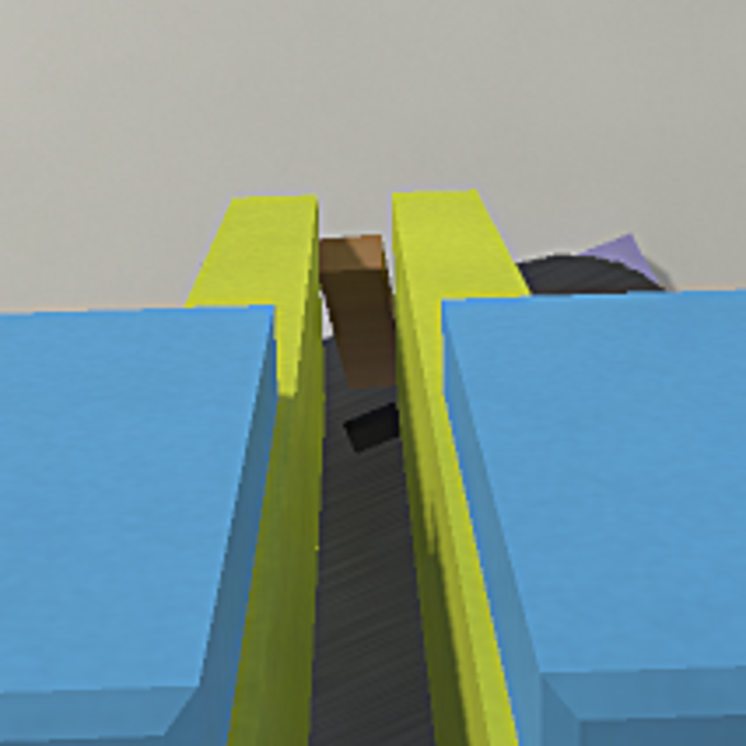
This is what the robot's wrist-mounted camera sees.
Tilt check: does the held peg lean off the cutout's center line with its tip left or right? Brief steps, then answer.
Tip at [377, 371]
20 mm back along its center line: [356, 286]
If it were straight, that would be at [377, 313]
The difference has a component of 20.4 px left
At about 9.0 px/mm, that's 20.4 / 9.0 = 2.3 mm
Its back end leans asin(2.3 / 20) = 7° that way, so its tip points right
Final answer: right

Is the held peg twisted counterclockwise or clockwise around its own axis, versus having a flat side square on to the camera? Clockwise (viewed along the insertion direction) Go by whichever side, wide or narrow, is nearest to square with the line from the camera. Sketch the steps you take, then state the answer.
Across its tip, its midline runs from [348, 373] to [405, 369]
Square to the camera, that would run from [349, 378] to [405, 364]
So it's rolled about 10° clockwise
Final answer: clockwise

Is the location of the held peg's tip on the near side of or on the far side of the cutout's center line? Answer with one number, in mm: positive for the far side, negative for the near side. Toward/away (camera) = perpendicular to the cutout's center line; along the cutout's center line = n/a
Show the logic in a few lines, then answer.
Tip at [377, 371], cutout at [375, 427]
Gap along the axis ≈ 10.1 mm
Pushed straight in, it lands at [377, 396]
Its miss has a component of 31.3 px to the far side
Scale that way ≈ 7.49 px/mm
Offset = 31.3 / 7.49 = 4.2 mm
Final answer: +4.2

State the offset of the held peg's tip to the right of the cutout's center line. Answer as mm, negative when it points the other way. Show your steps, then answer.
Tip at [377, 371], cutout at [375, 427]
Gap along the axis ≈ 10.1 mm
Pushed straight in, it lands at [377, 396]
Its miss has a component of 2.0 px right
Scale that way ≈ 7.74 px/mm
Offset = 2.0 / 7.74 = 0.3 mm
Final answer: +0.3

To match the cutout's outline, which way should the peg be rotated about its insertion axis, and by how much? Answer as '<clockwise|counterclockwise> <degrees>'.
counterclockwise 21

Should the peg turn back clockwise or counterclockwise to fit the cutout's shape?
counterclockwise

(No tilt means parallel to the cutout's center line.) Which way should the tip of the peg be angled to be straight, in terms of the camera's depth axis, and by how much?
Away from the camera, 10°

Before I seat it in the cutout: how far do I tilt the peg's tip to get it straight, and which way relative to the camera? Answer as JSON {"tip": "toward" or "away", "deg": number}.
{"tip": "away", "deg": 10}

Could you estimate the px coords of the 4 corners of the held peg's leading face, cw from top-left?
[348, 358], [405, 354], [406, 384], [348, 389]

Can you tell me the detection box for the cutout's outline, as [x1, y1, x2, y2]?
[342, 401, 408, 454]

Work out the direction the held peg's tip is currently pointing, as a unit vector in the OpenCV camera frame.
[0.12, 0.57, 0.81]

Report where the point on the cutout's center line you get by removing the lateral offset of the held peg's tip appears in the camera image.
[375, 404]
